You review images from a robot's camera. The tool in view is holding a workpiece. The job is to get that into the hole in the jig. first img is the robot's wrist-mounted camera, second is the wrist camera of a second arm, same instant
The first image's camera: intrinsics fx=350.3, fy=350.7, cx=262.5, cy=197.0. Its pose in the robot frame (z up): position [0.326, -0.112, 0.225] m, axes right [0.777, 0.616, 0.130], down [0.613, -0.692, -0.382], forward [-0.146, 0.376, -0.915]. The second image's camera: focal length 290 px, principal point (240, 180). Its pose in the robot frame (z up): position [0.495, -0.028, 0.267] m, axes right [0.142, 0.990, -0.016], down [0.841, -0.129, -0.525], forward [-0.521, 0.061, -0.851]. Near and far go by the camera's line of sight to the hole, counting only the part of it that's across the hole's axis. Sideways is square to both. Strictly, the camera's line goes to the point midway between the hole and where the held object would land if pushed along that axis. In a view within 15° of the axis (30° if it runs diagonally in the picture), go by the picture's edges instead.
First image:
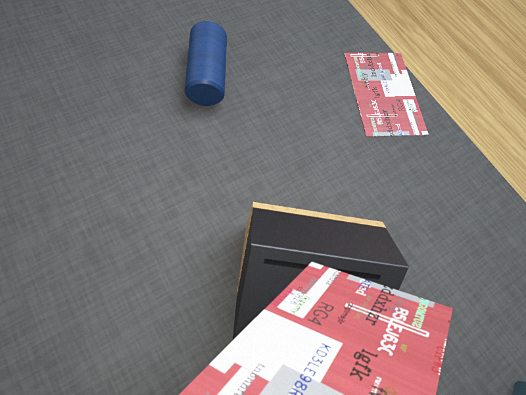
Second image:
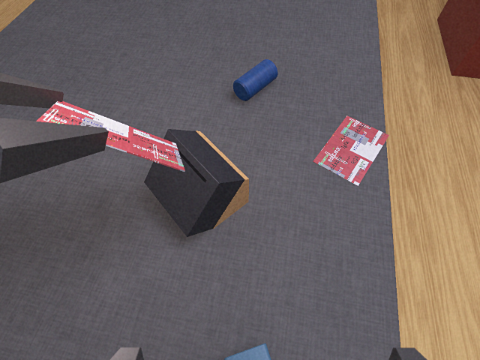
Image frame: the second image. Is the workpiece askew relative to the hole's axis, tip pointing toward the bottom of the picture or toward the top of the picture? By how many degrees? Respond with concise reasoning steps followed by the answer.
Tip at (179, 156)
50 mm back along its center line: (110, 131)
If it were straight, that would be at (117, 157)
The difference has a component of 27.8 px toward the top of the picture
At about 1.58 px/mm, that's 27.8 / 1.58 = 17.6 mm
Its back end leans asin(17.6 / 50) = 21° that way, so its tip points toward the bottom of the picture
=> Down, 21°

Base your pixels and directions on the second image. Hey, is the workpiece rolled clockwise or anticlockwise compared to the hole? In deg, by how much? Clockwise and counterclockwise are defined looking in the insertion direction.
Anticlockwise, 10°

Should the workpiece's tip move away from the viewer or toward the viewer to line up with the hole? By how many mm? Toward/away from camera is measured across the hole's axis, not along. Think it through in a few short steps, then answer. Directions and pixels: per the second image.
The second image: tip at (179, 156), hole at (186, 160)
The first image: tip at (375, 283), hole at (322, 269)
Let g be the gap along the axis, d the offset away from the second image's camera, and s the offset downward in the second image
s ≈ -3.5 mm
In the second image it looks 4.6 mm out along the axis: 0.73 g + 0.69 d + 0.01 s = 4.6
In the first image it looks 18.4 mm across the axis (right is positive): -0.97 d + 0.24 s = 18.4
Solving: g = 25.1 mm, d = -19.8 mm
=> Away, 19.8 mm

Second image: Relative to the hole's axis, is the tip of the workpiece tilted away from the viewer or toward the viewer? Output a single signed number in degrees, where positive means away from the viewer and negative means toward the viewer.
-26
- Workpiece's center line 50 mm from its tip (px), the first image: (324, 369)
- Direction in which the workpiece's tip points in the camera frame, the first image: [0.54, -0.28, 0.80]
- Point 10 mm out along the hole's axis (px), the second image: (177, 160)
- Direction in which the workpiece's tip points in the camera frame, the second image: [0.84, 0.30, 0.45]
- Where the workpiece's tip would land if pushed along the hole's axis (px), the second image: (203, 155)
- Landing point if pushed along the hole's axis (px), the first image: (359, 246)
